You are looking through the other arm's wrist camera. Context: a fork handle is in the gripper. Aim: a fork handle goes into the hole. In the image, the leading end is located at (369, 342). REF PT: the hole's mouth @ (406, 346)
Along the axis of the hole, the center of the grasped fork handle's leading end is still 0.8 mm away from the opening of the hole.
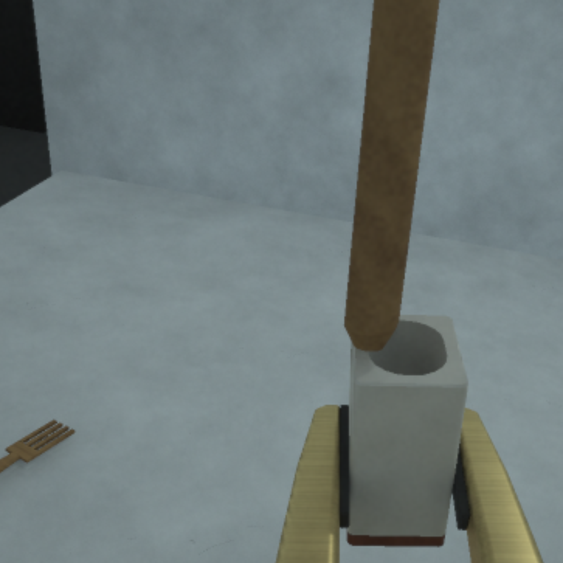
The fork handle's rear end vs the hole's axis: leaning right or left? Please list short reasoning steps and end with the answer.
Leading end at (369, 342)
50 mm back along its center line: (403, 34)
If it were straight, that would be at (387, 37)
The difference has a component of 15.1 px right
At about 6.88 px/mm, that's 15.1 / 6.88 = 2.2 mm
Its rear end leans asin(2.2 / 50) = 3° that way, so its leading end points left
So: Right
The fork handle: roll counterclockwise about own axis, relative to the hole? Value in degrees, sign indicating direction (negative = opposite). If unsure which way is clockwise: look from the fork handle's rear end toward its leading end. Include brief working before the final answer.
Across its leading end, its midline runs from (355, 340) to (384, 345)
Matched to the hole, that would run from (354, 341) to (384, 343)
So it's rolled about 13° clockwise
So: -13
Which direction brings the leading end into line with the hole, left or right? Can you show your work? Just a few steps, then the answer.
Leading end at (369, 342), hole at (406, 346)
Gap along the axis ≈ 0.8 mm
Pushed straight in, it lands at (369, 346)
Its miss has a component of 37.1 px left
Scale that way ≈ 5.53 px/mm
Offset = 37.1 / 5.53 = 6.7 mm
So: Right
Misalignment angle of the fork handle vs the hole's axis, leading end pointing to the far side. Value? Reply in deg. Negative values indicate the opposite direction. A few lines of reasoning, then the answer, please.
If it were straight, the fork handle would be seen about 59° from end-on
It's seen about 68° from end-on
Its rear end leans 68 - 59 = 9° to the far side, so its leading end points to the near side
So: -9
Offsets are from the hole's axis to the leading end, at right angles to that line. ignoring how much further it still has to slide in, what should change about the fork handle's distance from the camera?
make it farther
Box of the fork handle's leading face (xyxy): [353, 334, 385, 351]
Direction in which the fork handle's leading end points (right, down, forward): [-0.09, 0.90, 0.43]
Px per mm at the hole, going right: 5.5
